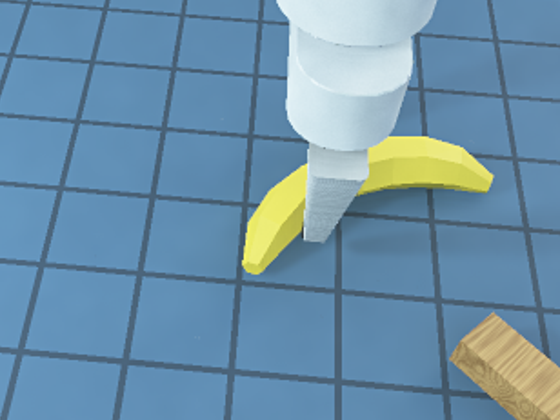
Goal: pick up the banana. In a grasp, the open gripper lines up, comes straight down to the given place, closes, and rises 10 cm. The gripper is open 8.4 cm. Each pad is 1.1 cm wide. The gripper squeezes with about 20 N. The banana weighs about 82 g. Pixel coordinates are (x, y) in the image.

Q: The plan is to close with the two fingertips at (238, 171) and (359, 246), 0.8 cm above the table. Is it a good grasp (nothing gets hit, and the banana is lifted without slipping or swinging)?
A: Yes
